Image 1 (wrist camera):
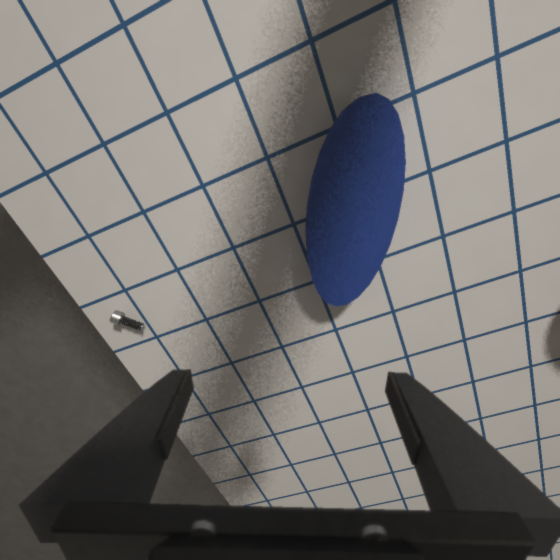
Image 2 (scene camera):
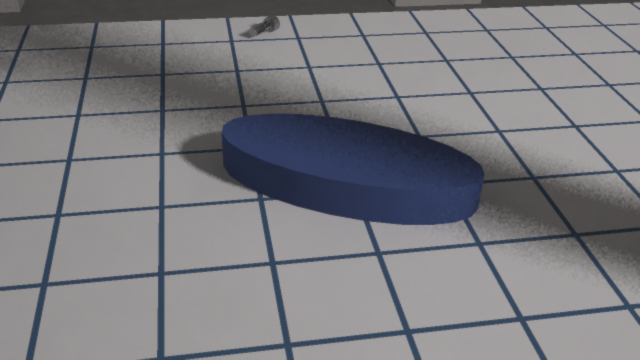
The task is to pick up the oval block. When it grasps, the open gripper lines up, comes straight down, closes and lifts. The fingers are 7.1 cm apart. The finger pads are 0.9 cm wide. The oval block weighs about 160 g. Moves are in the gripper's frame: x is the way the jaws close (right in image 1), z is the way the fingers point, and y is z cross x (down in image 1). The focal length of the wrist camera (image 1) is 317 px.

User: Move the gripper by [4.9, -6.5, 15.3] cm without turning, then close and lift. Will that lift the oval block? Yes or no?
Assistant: Yes
